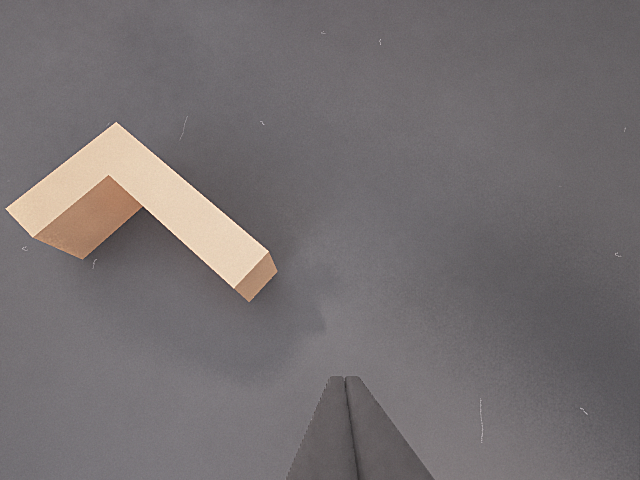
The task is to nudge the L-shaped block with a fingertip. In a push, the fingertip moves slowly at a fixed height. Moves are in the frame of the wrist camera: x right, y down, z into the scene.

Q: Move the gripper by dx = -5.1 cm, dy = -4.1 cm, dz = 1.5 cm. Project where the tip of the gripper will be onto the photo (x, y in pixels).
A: (224, 274)

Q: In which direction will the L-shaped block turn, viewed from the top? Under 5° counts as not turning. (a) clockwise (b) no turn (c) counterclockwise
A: b

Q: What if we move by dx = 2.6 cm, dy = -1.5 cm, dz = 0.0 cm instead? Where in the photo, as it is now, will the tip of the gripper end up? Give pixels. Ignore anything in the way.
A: (409, 343)

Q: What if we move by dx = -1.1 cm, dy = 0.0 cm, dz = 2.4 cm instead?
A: (316, 359)
